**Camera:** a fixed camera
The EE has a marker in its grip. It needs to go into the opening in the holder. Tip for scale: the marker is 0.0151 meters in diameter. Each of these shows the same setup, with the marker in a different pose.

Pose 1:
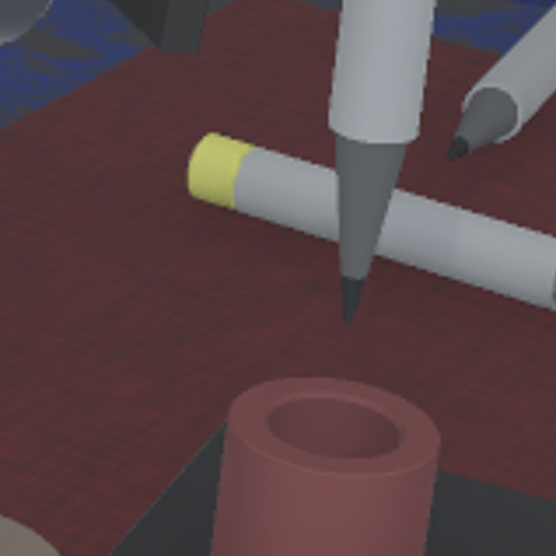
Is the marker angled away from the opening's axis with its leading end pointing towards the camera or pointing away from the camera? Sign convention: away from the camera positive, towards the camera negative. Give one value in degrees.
-0.8

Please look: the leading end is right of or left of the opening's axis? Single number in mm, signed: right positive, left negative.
0

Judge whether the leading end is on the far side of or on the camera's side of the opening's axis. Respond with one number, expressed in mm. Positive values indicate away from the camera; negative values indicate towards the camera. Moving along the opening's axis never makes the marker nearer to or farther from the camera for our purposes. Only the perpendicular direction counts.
0

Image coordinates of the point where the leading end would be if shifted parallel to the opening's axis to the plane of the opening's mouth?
(333, 424)

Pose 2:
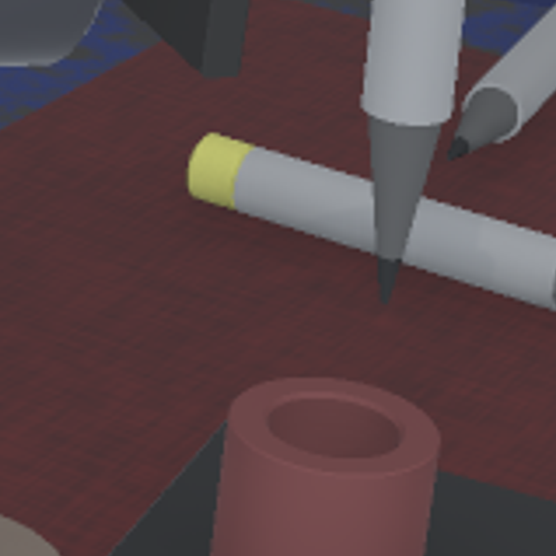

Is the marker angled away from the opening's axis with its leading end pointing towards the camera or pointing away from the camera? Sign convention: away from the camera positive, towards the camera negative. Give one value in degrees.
0.1

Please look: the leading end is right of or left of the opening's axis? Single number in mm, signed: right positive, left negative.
6

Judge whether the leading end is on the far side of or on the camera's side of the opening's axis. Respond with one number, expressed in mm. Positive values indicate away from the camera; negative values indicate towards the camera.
2

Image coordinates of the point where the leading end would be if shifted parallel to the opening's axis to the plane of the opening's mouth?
(367, 423)

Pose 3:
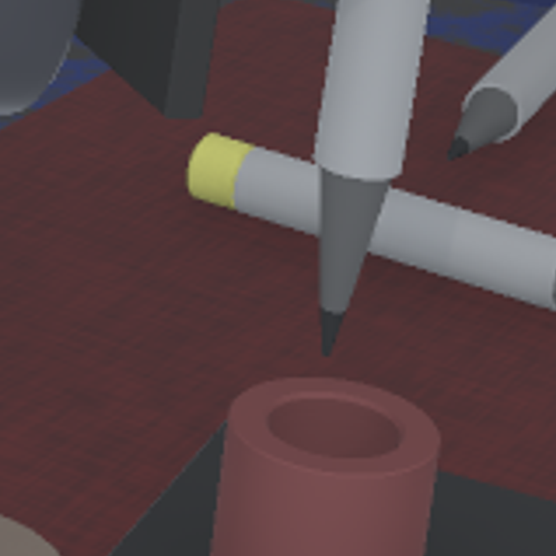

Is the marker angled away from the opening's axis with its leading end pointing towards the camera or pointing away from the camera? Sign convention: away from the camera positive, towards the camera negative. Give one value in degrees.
-2.3

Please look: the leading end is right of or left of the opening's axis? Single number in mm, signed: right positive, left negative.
-3

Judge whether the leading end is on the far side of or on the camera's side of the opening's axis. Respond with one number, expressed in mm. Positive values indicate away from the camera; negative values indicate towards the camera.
5

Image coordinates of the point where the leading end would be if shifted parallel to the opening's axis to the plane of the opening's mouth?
(318, 407)

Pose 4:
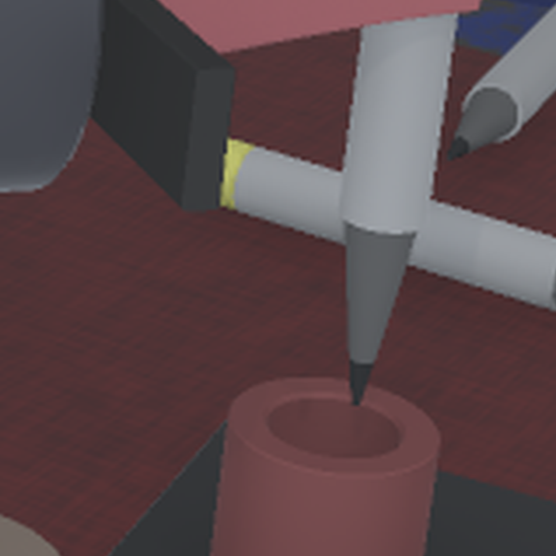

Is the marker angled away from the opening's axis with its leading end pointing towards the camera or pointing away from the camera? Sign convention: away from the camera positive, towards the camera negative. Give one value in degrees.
0.3

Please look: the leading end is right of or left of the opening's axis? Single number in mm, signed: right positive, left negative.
3

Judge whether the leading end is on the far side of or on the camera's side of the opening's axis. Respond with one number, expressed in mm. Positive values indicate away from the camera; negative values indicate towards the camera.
-2

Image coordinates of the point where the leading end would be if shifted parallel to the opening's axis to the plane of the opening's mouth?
(351, 432)

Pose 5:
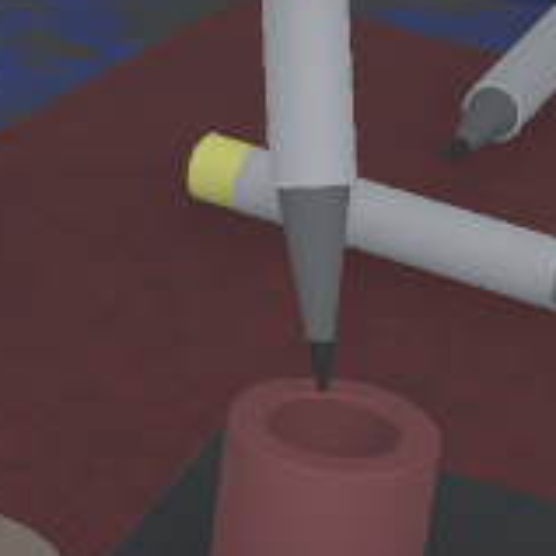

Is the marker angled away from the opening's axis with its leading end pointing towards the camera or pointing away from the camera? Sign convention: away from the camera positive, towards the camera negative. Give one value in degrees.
-22.9

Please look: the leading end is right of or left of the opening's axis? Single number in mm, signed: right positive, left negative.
-3

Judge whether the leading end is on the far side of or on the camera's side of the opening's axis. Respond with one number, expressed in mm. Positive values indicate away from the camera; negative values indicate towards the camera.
5

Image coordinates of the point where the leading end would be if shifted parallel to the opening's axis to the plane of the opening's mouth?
(321, 408)

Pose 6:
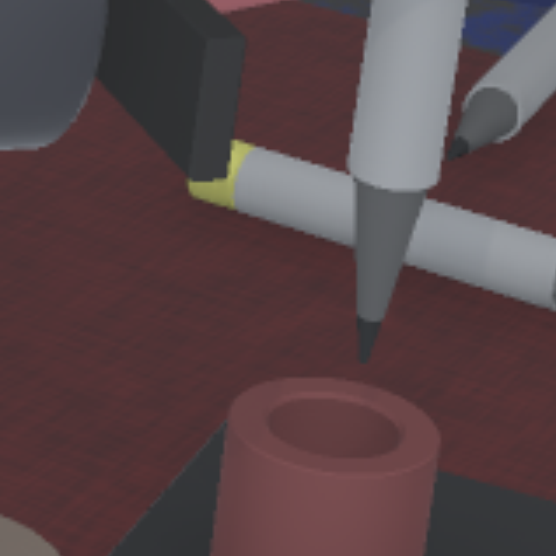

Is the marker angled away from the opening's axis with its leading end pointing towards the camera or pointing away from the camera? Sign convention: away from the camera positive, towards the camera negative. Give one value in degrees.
2.1

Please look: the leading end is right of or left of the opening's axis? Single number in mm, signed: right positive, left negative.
3

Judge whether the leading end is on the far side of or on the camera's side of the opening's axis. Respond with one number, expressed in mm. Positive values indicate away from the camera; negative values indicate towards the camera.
-8

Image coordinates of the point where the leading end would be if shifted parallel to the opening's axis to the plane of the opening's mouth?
(351, 448)

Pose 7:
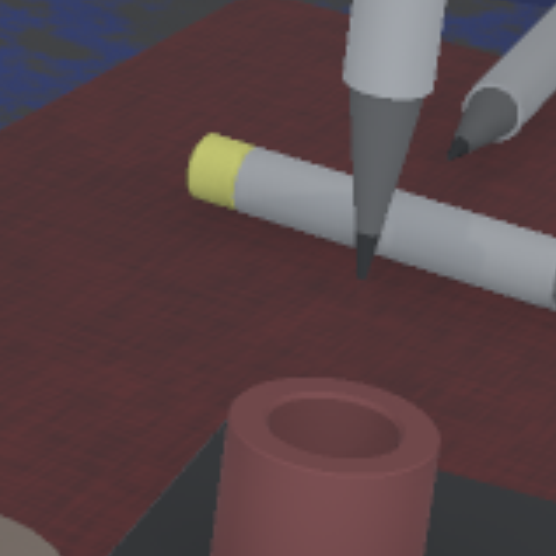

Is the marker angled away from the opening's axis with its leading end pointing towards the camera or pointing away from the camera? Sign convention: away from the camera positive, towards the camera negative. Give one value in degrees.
-0.2

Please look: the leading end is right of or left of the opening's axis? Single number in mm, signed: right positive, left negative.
1

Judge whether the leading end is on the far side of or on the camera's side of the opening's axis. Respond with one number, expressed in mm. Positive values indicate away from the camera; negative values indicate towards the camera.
-3

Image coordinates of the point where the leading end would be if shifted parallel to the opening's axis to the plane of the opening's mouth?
(340, 432)

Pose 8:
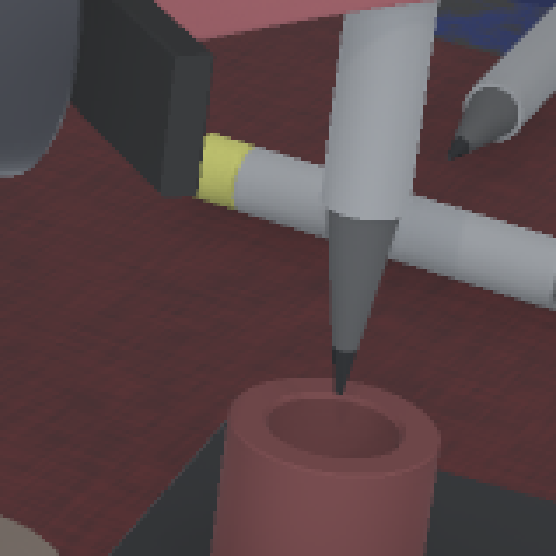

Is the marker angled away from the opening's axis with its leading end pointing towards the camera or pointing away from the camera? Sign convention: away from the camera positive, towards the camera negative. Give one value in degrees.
0.0

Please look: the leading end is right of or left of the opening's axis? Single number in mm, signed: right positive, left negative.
0

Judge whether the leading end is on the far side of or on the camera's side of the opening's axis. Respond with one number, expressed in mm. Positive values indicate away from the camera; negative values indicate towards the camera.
0

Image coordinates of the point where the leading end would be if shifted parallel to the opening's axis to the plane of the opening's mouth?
(334, 424)
